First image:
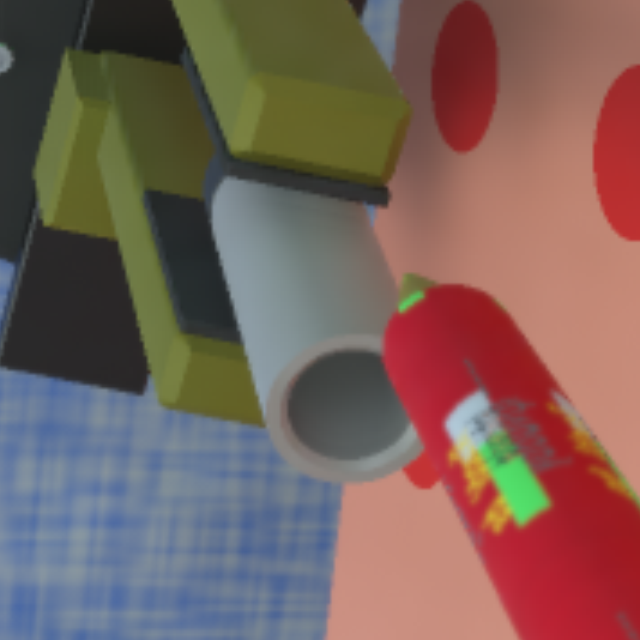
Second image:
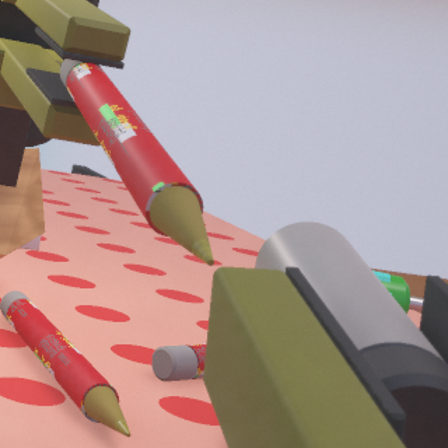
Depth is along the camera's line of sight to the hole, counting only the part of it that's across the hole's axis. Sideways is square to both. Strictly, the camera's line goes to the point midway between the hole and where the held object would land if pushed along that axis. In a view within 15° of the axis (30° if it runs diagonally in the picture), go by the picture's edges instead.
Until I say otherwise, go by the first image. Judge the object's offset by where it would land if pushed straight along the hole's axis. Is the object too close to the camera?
Yes.
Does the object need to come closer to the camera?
No.
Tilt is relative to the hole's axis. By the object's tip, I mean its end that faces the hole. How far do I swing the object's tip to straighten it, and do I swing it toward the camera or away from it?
11.4°, toward the camera
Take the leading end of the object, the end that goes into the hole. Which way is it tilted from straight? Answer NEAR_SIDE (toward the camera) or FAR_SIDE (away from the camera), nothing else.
FAR_SIDE
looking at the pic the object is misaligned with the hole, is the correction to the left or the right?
to the left
